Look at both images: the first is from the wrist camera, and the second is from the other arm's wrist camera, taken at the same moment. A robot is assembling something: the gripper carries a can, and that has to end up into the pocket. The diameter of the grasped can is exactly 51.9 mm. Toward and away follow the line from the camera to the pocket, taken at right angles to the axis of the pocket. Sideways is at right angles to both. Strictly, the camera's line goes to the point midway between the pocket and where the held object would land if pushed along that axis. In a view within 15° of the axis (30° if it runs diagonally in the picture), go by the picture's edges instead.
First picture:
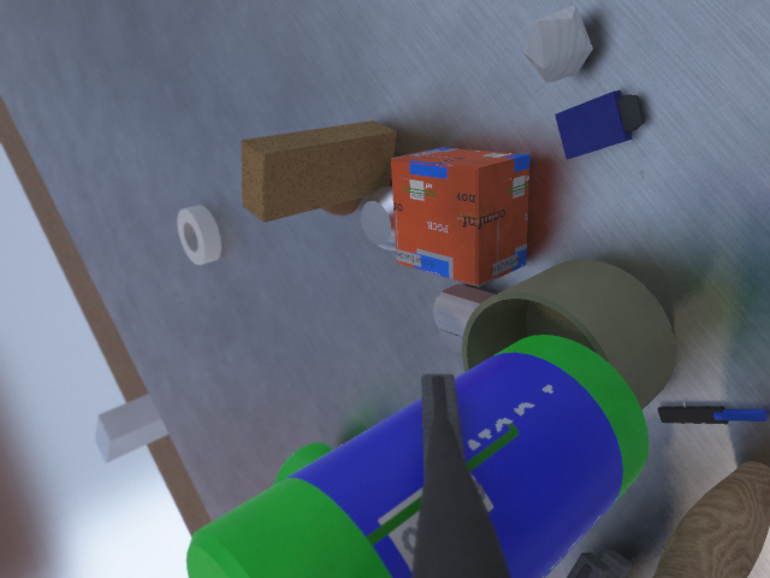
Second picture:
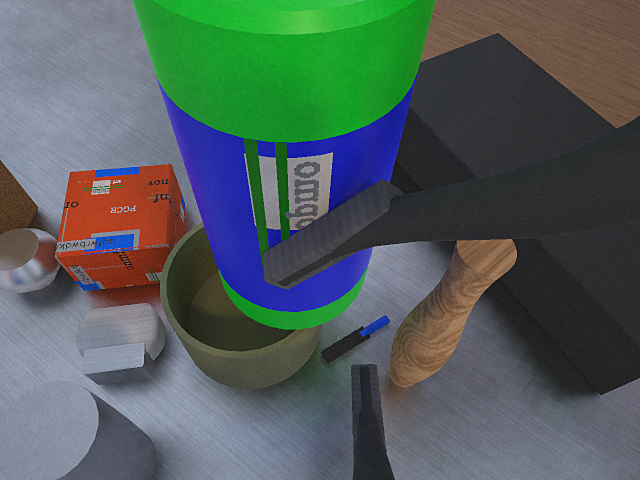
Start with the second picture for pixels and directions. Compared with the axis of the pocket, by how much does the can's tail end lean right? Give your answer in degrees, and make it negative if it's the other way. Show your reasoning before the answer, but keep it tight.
Leading end at (293, 262)
50 mm back along its center line: (291, 172)
If it were straight, that would be at (292, 172)
The difference has a component of 1.1 px left
At about 3.73 px/mm, that's 1.1 / 3.73 = 0.3 mm
Its tail end leans asin(0.3 / 50) = 0° that way
=> 0
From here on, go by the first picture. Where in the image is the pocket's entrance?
(531, 377)
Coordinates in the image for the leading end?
(566, 412)
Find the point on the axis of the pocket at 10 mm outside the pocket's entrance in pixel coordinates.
(514, 389)
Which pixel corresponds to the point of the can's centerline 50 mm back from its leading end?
(460, 496)
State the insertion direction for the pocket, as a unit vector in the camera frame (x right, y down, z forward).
[0.73, -0.29, 0.61]
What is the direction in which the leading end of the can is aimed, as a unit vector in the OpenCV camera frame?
[0.74, -0.29, 0.61]
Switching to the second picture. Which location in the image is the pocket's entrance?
(244, 277)
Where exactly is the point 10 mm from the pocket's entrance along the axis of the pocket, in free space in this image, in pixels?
(241, 264)
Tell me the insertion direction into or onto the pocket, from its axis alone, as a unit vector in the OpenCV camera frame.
[-0.04, 0.53, 0.85]
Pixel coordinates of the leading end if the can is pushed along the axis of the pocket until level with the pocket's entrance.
(294, 273)
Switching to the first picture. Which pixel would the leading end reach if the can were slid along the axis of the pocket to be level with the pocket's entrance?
(581, 400)
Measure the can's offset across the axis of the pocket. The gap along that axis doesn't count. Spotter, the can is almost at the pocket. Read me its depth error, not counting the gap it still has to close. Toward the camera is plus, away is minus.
+10.9 mm
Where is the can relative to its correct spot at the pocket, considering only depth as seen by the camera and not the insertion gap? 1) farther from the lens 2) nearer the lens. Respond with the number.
2
